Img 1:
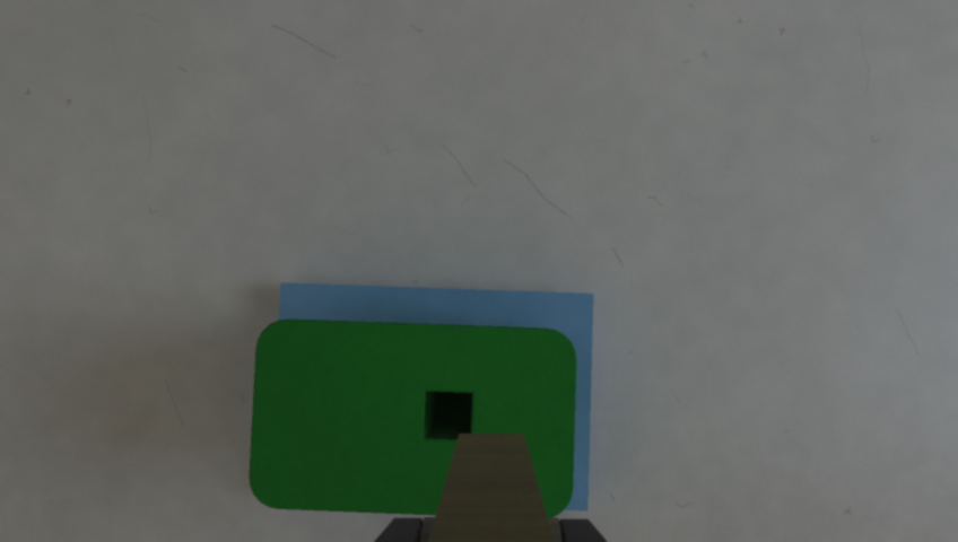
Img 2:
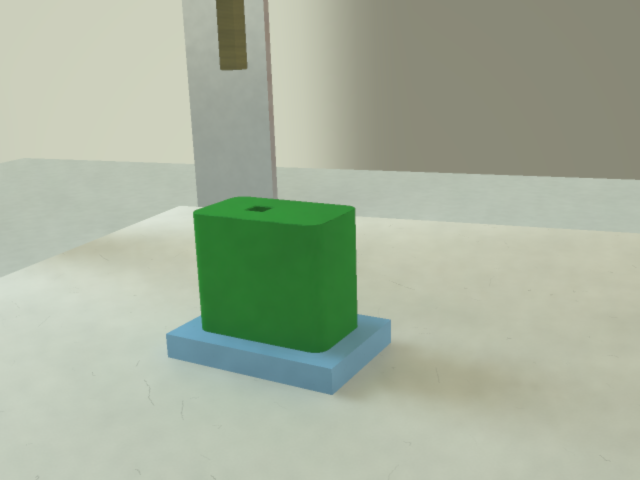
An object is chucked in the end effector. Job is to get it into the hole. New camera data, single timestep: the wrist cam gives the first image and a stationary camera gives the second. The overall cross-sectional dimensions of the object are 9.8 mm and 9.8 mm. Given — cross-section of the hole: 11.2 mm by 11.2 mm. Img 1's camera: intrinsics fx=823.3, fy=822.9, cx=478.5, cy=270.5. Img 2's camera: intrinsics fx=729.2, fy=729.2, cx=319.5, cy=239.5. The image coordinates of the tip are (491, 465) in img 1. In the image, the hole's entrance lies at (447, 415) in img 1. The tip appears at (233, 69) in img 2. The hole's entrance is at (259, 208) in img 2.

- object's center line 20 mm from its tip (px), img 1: (491, 493)
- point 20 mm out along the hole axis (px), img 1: (442, 426)
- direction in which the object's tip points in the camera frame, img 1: [0.02, 0.06, 1.00]
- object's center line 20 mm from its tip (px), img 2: (231, 27)
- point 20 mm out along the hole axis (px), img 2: (257, 170)
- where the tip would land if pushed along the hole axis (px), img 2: (242, 207)
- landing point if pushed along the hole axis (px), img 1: (491, 415)

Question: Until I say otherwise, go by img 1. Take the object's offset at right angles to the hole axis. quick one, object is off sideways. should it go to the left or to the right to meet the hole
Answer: to the left

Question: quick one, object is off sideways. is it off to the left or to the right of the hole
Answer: to the right

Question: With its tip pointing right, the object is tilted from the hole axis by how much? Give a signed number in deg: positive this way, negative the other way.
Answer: 0

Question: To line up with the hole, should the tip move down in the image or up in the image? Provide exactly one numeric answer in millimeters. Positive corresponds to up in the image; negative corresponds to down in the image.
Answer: -0.1
